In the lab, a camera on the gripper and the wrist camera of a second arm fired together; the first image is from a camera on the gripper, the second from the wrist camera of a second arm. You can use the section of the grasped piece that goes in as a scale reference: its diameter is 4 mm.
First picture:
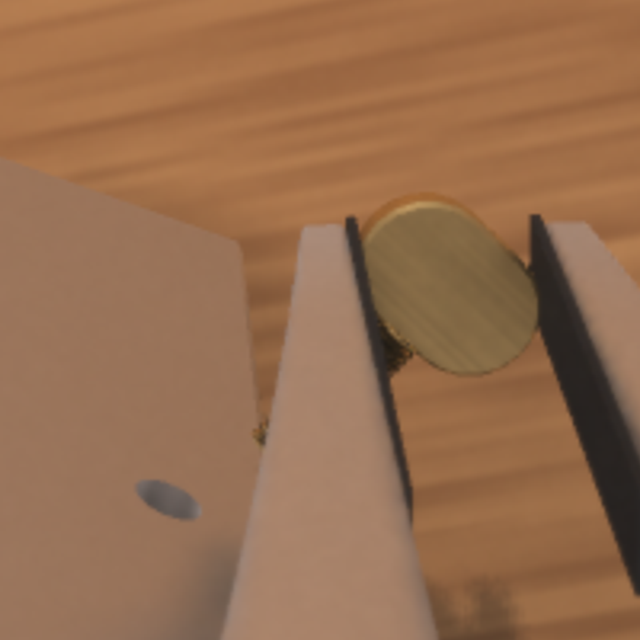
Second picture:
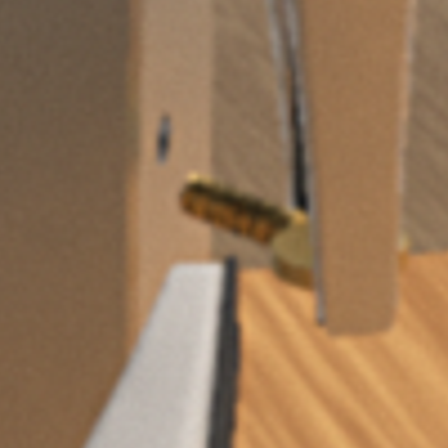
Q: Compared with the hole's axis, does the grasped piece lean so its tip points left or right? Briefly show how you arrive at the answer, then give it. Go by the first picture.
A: Tip at [271, 453]
20 mm back along its center line: [482, 250]
If it were straight, that would be at [380, 193]
The difference has a component of 118.2 px right
At about 15.51 px/mm, that's 118.2 / 15.51 = 7.6 mm
Its back end leans asin(7.6 / 20) = 22° that way, so its tip points left
So: left
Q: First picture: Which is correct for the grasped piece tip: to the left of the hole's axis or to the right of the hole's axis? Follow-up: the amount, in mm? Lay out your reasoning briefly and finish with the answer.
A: Tip at [271, 453], hole at [168, 499]
Gap along the axis ≈ 4.5 mm
Pushed straight in, it lands at [247, 509]
Its miss has a component of 76.8 px right
Scale that way ≈ 15.01 px/mm
Offset = 76.8 / 15.01 = 5.1 mm
So: 5.1 mm right
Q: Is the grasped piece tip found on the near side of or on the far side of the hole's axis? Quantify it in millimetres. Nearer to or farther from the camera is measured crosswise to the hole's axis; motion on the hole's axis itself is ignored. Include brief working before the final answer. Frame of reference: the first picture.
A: The first picture: tip at [271, 453], hole at [168, 499]
The second picture: tip at [192, 194], hole at [163, 139]
Let g be the gap along the axis, d the offset away from the first picture's camera, and s the offset to the right in the first picture
s ≈ 5.1 mm
In the first picture it looks 5.6 mm out along the axis: 0.9 g + 0.43 d - 0.01 s = 5.6
In the second picture it looks 4.6 mm across the axis (down is positive): 0.99 d + 0.15 s = 4.6
Solving: g = 4.4 mm, d = 3.9 mm
So: 3.9 mm to the far side
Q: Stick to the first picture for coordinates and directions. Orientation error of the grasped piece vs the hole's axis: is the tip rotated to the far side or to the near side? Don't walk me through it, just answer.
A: near side
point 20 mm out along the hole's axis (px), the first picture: [275, 237]
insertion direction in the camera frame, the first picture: [-0.33, 0.91, 0.24]
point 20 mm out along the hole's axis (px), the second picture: [376, 163]
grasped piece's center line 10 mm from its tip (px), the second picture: [279, 228]
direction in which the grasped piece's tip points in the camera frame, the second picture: [-0.74, -0.23, 0.63]
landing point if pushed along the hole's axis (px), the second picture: [144, 189]
